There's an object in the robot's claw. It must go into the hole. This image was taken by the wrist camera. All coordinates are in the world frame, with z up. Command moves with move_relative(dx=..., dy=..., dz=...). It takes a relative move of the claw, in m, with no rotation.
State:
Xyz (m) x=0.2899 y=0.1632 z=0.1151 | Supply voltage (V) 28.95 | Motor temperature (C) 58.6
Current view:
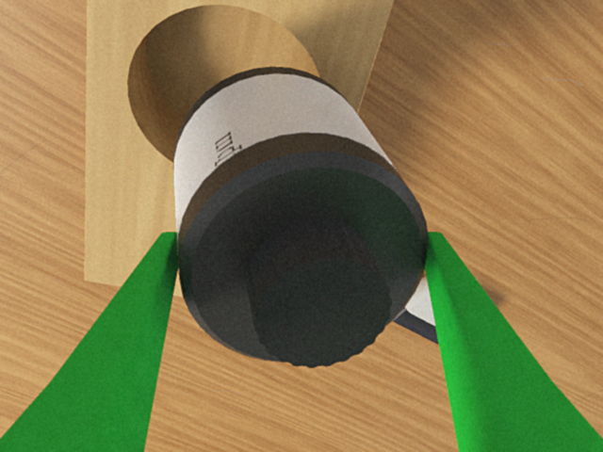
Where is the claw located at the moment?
x=0.2899 y=0.1632 z=0.1151
